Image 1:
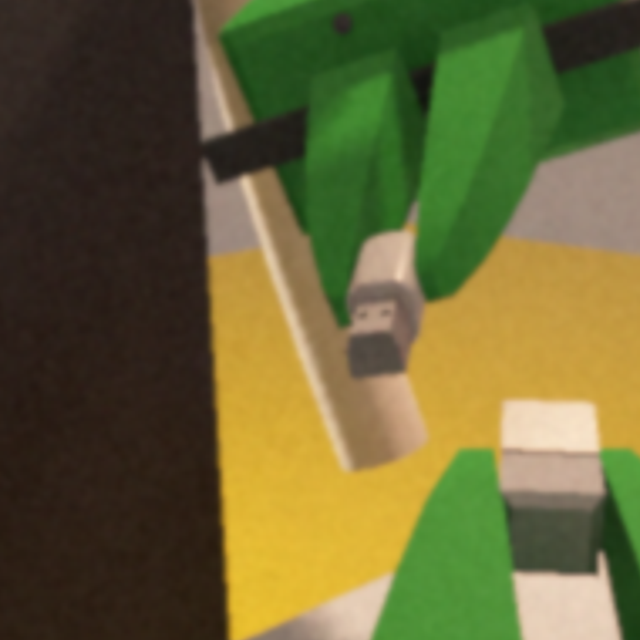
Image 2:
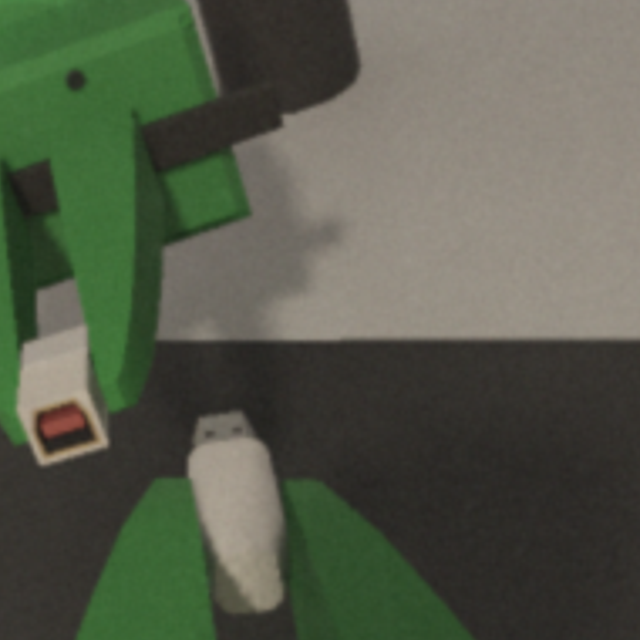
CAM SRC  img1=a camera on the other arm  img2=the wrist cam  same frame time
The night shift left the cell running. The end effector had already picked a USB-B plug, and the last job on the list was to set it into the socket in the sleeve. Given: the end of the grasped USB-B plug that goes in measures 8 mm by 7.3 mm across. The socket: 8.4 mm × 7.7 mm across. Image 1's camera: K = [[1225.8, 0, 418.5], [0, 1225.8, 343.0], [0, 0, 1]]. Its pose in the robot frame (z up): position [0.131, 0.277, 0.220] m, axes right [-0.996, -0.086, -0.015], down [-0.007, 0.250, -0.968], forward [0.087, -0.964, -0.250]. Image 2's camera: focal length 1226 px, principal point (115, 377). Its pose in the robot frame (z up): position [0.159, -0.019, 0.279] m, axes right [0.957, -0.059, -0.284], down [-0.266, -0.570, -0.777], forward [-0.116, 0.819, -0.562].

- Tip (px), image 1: (374, 354)
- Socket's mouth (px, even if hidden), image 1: (546, 439)
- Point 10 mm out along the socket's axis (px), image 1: (545, 405)
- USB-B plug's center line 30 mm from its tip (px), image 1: (395, 268)
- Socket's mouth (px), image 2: (63, 427)
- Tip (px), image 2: (223, 438)
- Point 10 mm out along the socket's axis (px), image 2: (62, 462)
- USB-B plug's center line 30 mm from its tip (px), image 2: (243, 552)
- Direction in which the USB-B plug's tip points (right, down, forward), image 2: [0.01, -0.38, 0.92]
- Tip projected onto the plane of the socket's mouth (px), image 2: (209, 369)
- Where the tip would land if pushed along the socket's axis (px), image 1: (355, 416)

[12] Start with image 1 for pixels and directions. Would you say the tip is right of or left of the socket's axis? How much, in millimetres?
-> Left, 24 mm

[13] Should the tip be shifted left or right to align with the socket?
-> Right
